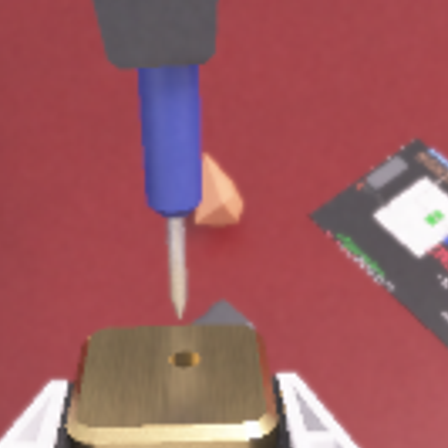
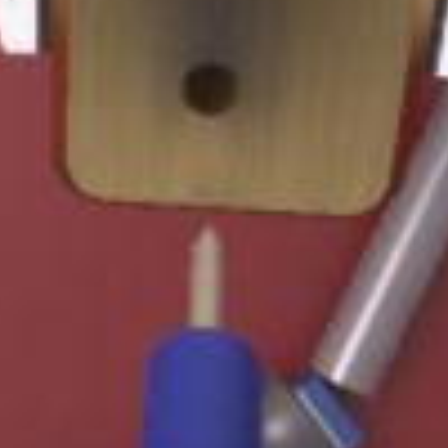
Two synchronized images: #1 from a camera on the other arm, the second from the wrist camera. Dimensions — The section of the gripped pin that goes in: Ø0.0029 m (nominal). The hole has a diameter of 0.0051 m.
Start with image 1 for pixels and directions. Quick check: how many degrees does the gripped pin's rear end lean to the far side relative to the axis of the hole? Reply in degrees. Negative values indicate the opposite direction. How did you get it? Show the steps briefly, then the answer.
Tip at (179, 318)
30 mm back along its center line: (171, 148)
If it were straight, that would be at (171, 147)
The difference has a component of 0.7 px to the near side
At about 1.94 px/mm, that's 0.7 / 1.94 = 0.4 mm
Its rear end leans asin(0.4 / 30) = 1° that way, so its tip points to the far side
Answer: -1
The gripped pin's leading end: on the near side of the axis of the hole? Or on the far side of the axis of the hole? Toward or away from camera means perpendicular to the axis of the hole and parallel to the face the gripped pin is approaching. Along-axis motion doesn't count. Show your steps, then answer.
Image 1: tip at (179, 318), hole at (184, 359)
Image 2: tip at (209, 226), hole at (210, 90)
Let g be the gap along the axis, d the offset away from image 1's camera, and s the offset to the right in image 1
s ≈ -0.6 mm
In image 1 it looks 7.2 mm out along the axis: 0.86 g + 0.51 d = 7.2
In image 2 it looks 12.3 mm out along the axis: 0.48 g + 0.88 d - 0.01 s = 12.3
Solving: g = 0.1 mm, d = 13.9 mm
Answer: far side
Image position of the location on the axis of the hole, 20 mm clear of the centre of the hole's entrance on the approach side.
(179, 244)
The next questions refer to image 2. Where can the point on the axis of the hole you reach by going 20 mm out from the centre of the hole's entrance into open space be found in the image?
(205, 218)
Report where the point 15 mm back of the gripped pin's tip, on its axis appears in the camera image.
(206, 324)
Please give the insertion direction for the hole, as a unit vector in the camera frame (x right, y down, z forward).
[0.05, -0.61, 0.79]
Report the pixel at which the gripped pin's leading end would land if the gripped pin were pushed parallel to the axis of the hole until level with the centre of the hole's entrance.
(209, 225)
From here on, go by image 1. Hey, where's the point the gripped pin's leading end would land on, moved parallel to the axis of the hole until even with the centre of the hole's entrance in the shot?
(179, 319)
